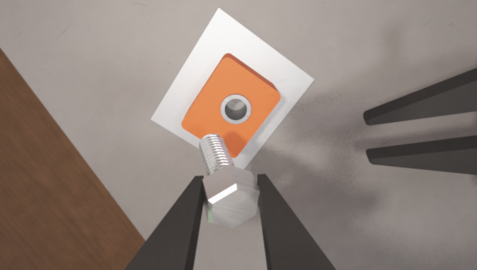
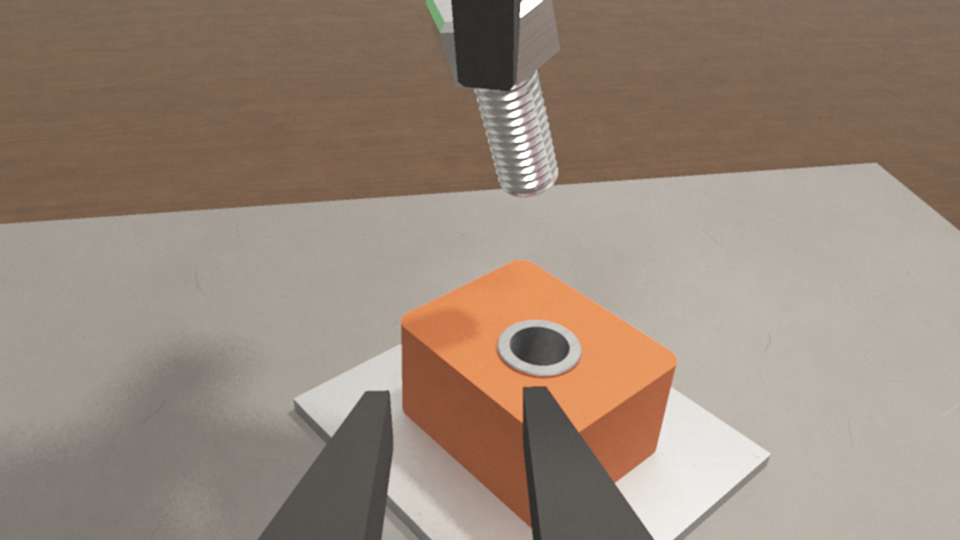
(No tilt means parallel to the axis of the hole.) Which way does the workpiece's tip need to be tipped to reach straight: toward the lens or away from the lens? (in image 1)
Away from the lens, by 10°.

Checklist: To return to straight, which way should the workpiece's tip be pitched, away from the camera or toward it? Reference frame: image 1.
The tip should be pitched 10° away from the camera.

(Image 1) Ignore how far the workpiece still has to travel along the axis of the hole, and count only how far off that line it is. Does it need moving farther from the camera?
No.

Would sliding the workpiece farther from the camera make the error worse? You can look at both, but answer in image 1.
Yes

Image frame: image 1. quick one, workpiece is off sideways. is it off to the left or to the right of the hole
to the left

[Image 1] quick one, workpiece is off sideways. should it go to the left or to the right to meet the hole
to the right

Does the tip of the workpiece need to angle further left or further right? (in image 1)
Further right
